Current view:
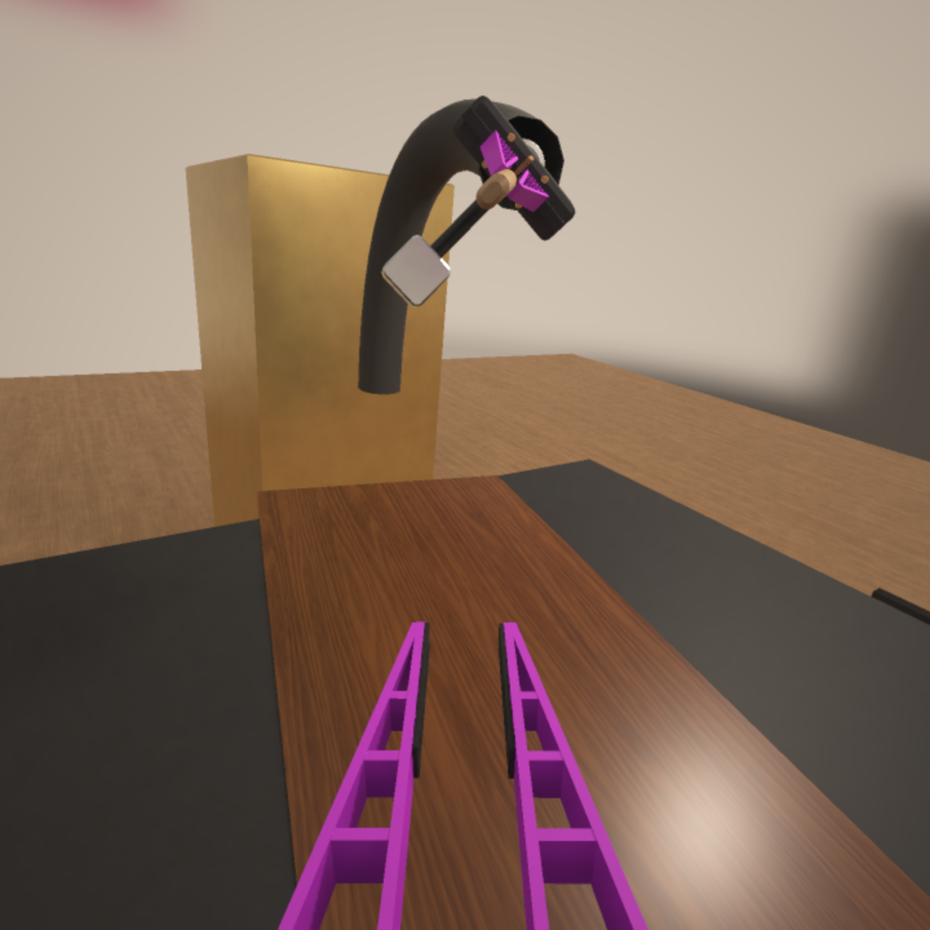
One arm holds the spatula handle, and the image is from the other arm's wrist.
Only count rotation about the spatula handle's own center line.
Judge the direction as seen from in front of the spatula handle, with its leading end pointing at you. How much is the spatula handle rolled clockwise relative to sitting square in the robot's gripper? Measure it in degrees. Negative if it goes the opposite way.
0
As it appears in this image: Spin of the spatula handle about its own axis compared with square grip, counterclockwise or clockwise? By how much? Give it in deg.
0°
